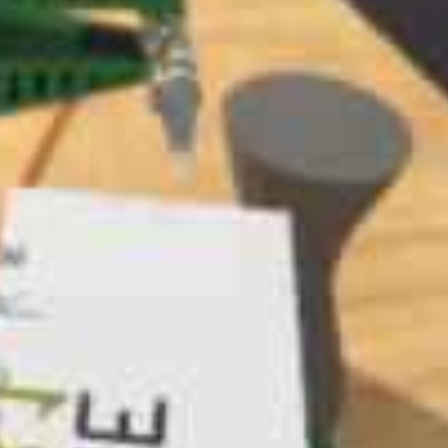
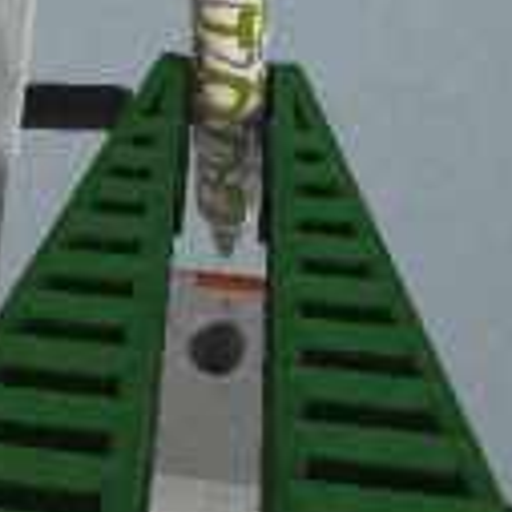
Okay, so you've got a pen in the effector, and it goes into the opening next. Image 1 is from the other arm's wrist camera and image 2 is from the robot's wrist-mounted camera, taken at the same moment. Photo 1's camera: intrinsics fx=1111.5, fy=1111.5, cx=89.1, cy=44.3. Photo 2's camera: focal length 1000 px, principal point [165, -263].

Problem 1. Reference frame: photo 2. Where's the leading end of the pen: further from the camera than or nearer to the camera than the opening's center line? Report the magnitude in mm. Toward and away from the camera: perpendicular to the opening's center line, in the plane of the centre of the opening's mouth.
further, 1.2 mm
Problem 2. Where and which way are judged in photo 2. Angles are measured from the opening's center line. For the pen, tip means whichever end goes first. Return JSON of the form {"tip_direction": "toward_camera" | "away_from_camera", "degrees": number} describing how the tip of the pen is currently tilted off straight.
{"tip_direction": "away_from_camera", "degrees": 6.9}
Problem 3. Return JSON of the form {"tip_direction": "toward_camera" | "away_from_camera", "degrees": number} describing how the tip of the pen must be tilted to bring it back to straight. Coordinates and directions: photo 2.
{"tip_direction": "toward_camera", "degrees": 6.9}
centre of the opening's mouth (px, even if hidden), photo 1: [172, 286]
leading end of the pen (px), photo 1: [187, 177]
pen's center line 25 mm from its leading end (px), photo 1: [174, 90]
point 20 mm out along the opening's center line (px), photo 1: [177, 197]
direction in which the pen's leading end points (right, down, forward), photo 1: [0.02, 0.52, -0.86]
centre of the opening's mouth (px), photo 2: [215, 344]
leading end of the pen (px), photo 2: [225, 263]
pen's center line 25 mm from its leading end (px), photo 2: [226, 190]
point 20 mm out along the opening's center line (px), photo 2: [216, 282]
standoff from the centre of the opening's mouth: 23.6 mm
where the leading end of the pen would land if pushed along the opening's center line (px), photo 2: [223, 337]
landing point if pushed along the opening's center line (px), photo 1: [182, 280]
